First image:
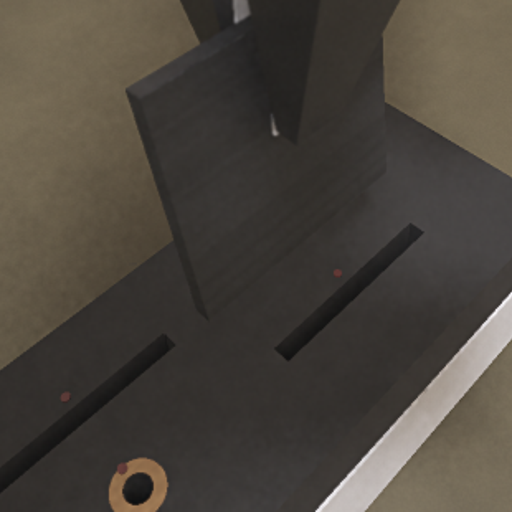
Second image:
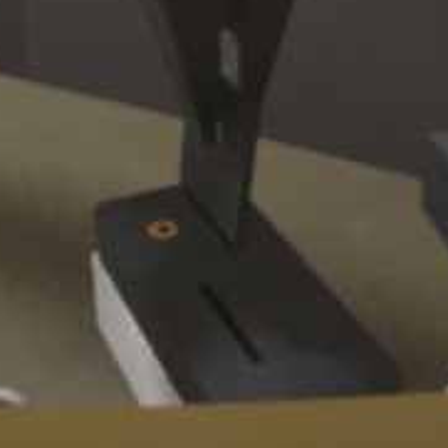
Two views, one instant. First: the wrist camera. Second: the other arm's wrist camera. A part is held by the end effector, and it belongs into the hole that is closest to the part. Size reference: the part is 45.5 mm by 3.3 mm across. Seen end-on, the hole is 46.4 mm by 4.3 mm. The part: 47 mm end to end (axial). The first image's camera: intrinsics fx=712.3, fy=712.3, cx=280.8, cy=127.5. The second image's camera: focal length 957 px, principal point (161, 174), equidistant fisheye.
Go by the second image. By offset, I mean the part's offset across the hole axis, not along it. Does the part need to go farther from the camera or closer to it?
Closer to the camera, by 15.0 mm.
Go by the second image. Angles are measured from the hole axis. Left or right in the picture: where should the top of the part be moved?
Left
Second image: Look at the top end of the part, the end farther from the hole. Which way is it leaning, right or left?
Right
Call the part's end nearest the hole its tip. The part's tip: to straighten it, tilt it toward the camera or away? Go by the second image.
Away, by 2°.
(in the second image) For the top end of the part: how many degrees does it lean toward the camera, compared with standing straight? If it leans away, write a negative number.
-2°
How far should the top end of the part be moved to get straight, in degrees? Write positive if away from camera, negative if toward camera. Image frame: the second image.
-2°
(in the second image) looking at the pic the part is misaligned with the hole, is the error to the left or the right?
to the left
